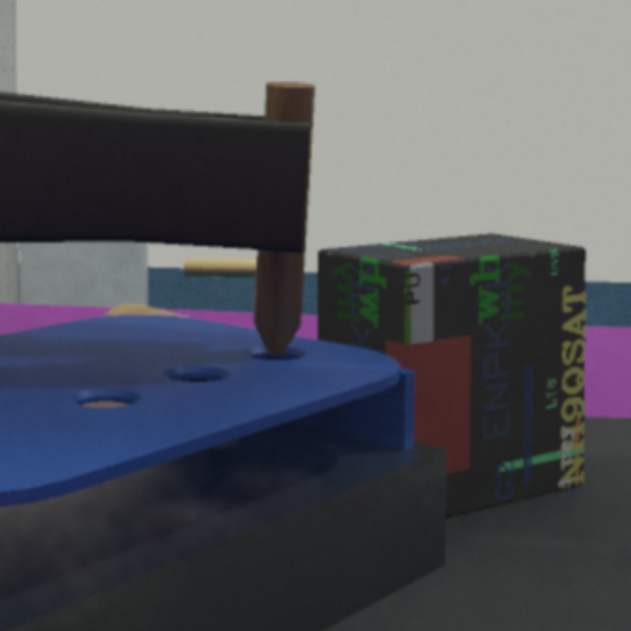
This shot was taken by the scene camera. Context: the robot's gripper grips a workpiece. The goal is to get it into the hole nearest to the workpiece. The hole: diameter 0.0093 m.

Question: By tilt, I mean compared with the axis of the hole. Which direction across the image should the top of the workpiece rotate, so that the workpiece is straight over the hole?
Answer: Left

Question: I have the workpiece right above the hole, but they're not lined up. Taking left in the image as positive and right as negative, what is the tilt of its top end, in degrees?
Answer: -3°

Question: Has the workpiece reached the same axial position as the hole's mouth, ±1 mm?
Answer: yes
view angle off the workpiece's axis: 72°

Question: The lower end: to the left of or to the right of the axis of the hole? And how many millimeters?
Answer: left, 0.1 mm

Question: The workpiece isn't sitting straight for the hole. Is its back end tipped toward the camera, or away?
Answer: Toward

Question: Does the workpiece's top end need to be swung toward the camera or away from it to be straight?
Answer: The top end needs to be swung away from the camera.
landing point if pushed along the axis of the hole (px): [275, 353]
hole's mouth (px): [276, 353]
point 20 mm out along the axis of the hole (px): [276, 241]
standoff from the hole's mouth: 0.3 mm
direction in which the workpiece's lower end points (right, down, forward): [-0.04, 0.99, 0.15]
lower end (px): [275, 351]
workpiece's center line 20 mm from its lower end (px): [281, 241]
